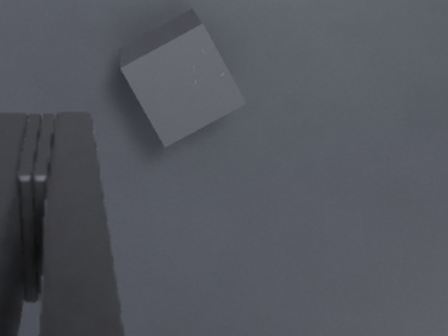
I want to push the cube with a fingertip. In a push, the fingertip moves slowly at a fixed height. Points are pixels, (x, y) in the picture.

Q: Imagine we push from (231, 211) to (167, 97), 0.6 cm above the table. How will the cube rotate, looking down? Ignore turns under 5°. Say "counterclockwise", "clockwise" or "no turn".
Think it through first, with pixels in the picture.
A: In the picture, it goes mostly up.
The center of mass is at (179, 74). Projected to the push's height, it's at (177, 68).
The push's line passes left of the center of mass.
Pushing up, left of the center of mass, turns it clockwise.
Answer: clockwise
